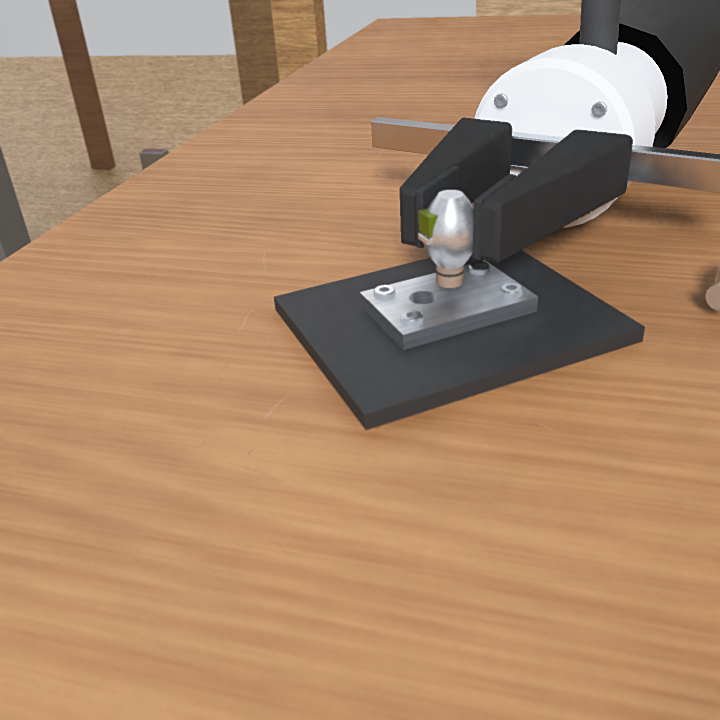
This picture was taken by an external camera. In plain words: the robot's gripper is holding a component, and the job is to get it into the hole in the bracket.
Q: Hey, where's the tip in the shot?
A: (449, 282)
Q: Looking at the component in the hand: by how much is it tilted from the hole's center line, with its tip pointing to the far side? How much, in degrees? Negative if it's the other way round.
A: 0
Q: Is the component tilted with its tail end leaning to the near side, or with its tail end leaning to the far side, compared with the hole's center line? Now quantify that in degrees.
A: 0°
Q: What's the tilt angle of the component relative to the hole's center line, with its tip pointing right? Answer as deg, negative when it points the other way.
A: 0
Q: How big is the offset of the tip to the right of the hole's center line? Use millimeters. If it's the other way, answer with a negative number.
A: 8
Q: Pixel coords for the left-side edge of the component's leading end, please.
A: (436, 282)
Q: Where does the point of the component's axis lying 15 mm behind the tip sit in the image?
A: (450, 234)
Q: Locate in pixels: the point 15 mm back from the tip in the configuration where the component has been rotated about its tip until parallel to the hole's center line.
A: (450, 234)
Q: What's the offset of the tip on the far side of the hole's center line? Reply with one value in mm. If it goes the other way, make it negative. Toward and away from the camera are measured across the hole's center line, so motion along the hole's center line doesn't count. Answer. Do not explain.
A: 1
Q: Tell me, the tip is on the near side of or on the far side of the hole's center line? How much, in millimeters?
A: Far side, 1 mm
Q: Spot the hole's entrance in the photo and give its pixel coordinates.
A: (422, 297)
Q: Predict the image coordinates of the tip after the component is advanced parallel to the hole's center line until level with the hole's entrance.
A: (449, 295)
